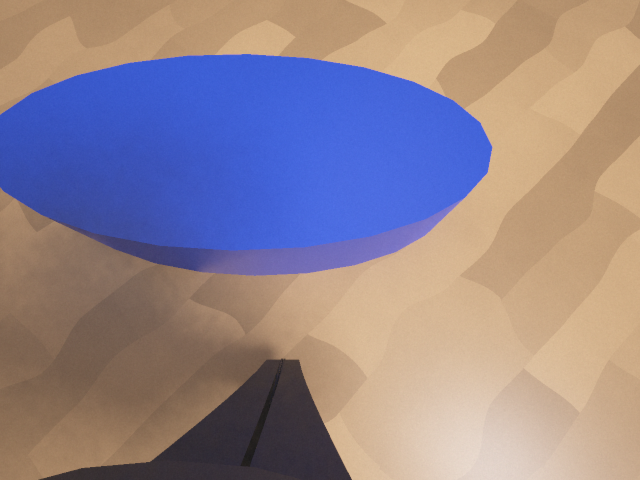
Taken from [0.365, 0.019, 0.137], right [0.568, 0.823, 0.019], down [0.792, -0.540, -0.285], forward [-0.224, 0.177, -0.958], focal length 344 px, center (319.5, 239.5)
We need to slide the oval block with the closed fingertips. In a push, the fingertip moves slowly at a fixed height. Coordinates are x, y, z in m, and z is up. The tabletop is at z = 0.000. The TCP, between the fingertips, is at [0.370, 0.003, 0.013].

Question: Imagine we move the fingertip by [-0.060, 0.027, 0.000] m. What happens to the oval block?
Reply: It slides along with almost no turn.
